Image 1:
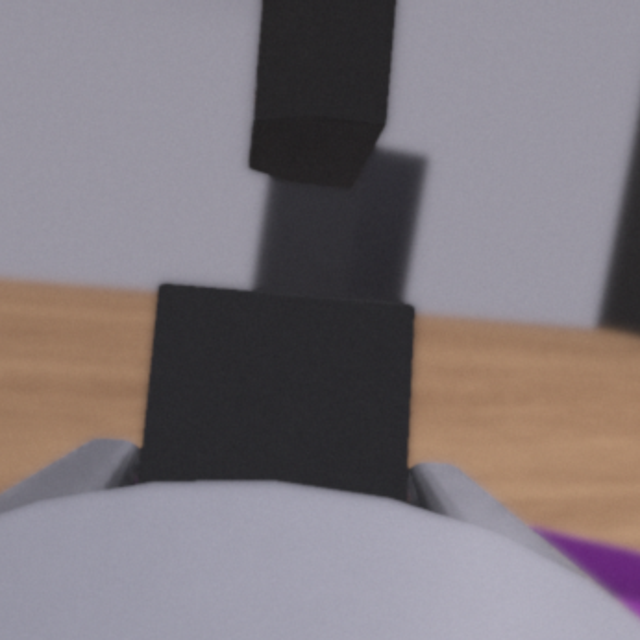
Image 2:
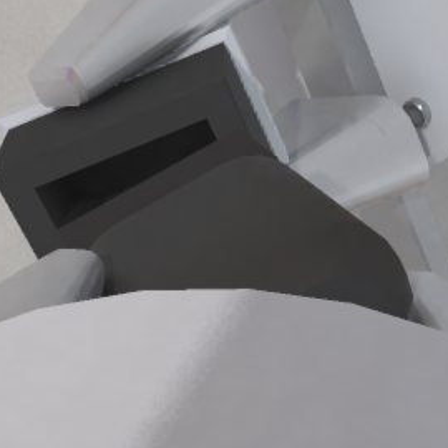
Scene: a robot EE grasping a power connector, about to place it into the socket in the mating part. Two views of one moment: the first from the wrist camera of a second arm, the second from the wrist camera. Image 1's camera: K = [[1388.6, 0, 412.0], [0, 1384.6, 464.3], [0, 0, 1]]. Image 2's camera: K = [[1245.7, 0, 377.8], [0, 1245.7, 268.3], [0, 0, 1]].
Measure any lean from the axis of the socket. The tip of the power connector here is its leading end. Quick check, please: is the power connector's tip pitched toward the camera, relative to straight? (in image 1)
No
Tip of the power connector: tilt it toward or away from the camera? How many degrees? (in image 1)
Toward, 15°
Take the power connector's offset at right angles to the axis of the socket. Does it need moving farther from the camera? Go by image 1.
Yes.
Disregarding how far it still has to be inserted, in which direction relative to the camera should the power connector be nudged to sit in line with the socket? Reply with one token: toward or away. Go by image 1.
away
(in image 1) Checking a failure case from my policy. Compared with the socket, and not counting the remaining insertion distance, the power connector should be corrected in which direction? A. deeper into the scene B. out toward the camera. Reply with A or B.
A
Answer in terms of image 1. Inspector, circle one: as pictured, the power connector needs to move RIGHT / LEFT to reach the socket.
Left
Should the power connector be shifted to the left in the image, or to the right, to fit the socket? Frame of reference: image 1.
It should be shifted to the left.
